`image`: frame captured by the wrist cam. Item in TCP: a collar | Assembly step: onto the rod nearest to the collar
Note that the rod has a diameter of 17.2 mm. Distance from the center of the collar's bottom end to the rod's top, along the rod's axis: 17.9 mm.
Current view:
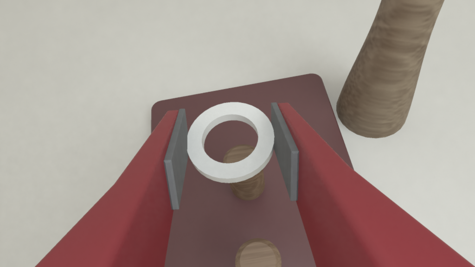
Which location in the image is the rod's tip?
[241, 159]

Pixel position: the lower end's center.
[231, 143]

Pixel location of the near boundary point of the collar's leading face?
[240, 181]

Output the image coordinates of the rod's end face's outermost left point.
[227, 162]

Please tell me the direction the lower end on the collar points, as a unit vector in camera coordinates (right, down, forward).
[0.12, 0.52, 0.85]

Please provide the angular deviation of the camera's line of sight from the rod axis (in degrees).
28 deg

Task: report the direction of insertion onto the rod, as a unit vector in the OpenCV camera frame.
[0.12, 0.52, 0.85]

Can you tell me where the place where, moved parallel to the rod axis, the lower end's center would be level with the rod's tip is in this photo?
[236, 163]

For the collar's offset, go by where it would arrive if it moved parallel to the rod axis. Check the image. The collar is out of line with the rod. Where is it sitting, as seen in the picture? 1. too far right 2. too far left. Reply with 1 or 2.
2

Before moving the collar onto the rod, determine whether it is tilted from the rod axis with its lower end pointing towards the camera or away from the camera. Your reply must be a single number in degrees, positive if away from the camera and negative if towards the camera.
0

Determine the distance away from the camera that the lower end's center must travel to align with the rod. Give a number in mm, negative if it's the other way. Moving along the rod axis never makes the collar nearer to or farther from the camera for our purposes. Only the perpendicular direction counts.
+1.6

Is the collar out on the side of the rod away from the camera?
No

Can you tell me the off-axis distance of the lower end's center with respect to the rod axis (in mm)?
3.0 mm
